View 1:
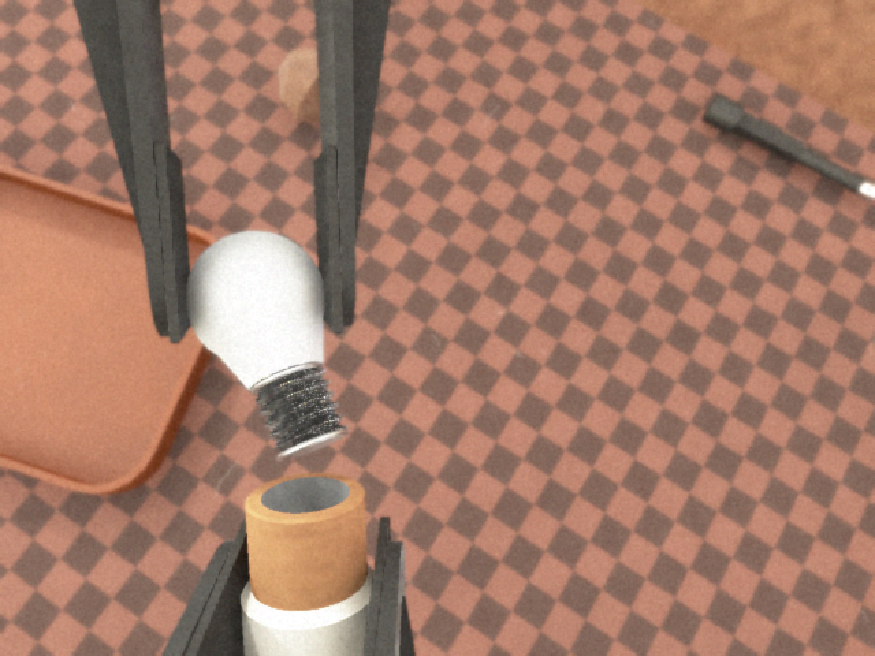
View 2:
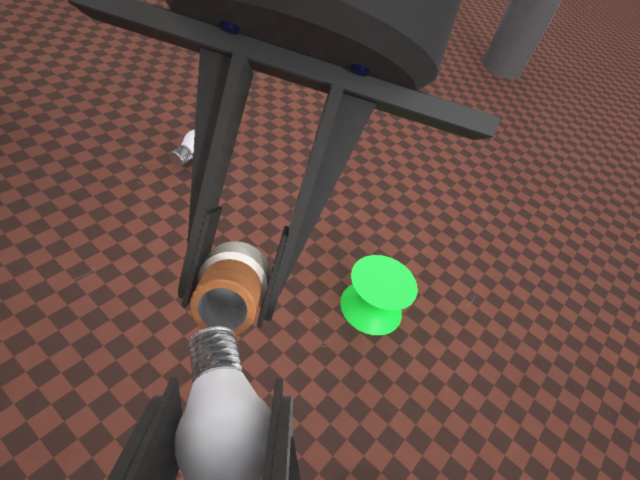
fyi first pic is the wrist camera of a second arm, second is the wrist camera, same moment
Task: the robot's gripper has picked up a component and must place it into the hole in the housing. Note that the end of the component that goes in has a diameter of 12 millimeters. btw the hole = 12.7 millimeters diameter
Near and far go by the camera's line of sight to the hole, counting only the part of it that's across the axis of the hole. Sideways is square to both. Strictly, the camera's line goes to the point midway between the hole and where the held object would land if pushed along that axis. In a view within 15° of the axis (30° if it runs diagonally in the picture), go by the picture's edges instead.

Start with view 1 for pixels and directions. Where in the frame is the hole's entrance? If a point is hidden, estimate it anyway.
(306, 494)
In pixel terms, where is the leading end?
(314, 447)
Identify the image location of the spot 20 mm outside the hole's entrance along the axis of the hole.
(299, 358)
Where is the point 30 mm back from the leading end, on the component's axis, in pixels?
(247, 273)
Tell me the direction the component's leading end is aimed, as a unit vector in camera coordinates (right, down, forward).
[0.39, 0.90, -0.18]
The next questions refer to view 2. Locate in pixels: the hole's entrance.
(222, 309)
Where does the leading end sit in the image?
(212, 339)
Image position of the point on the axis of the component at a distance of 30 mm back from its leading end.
(230, 460)
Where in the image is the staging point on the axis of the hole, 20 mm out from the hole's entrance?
(204, 356)
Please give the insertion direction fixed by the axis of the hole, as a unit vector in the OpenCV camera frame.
[0.00, -0.37, 0.93]
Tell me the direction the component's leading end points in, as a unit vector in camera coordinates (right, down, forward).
[-0.28, -0.70, 0.66]
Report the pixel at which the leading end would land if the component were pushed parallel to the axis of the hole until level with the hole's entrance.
(216, 328)
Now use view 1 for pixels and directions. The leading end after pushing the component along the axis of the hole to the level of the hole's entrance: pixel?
(316, 478)
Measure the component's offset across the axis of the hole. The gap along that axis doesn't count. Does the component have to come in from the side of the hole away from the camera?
Yes
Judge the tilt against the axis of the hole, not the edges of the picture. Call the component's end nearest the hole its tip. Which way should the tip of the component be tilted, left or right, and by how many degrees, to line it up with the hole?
Left, 17.8 degrees
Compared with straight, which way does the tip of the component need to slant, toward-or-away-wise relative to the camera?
Away from the camera
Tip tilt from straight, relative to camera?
24.1° toward the camera.
